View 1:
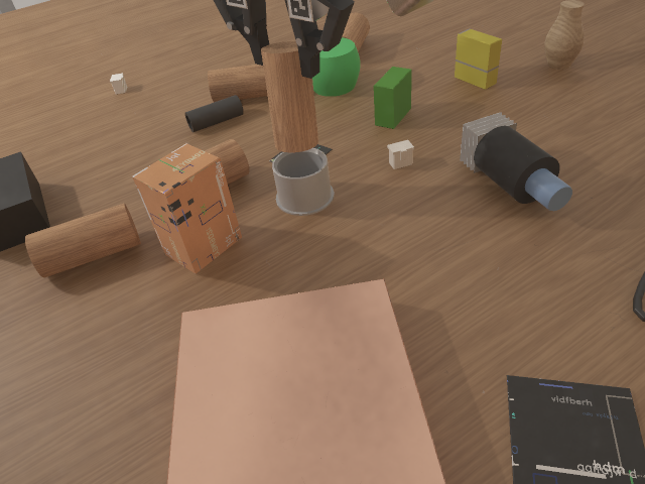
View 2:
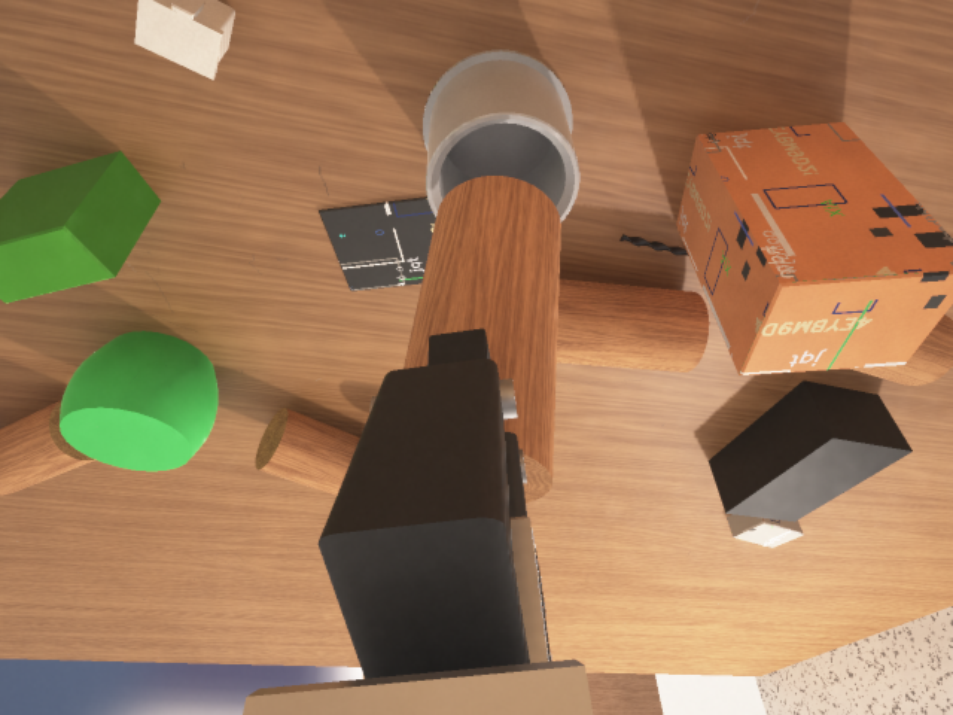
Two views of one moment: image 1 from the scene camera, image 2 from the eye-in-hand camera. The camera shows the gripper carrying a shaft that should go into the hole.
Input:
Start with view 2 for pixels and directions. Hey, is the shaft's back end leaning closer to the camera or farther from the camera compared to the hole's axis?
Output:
farther
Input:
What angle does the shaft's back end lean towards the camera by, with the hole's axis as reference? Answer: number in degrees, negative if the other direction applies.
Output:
-5
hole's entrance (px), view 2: [502, 188]
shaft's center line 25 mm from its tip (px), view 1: [292, 108]
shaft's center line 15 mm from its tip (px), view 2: [492, 273]
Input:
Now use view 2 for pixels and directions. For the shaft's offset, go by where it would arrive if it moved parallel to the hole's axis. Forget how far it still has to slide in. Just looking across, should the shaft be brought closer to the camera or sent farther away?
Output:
closer
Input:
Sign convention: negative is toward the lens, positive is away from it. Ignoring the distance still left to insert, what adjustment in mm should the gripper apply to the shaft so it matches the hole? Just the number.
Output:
-1.9
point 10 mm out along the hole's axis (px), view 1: [297, 149]
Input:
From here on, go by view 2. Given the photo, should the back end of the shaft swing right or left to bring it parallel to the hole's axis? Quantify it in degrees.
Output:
8 degrees right
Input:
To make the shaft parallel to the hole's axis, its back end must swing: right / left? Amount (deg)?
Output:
8 degrees right
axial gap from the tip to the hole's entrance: 13.3 mm
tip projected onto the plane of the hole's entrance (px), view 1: [299, 159]
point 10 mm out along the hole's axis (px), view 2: [504, 211]
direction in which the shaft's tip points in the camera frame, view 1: [0.09, 0.84, 0.54]
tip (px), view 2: [498, 227]
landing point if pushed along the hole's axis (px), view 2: [495, 196]
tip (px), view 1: [296, 143]
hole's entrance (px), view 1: [299, 162]
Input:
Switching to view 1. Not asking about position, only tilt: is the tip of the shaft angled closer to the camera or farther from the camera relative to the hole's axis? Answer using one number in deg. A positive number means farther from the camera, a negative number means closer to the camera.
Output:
-9
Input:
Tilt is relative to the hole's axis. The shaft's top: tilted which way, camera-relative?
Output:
Away from the camera.
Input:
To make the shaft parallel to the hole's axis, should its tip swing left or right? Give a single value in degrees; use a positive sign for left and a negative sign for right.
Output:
-2
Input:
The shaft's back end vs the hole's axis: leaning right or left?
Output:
right
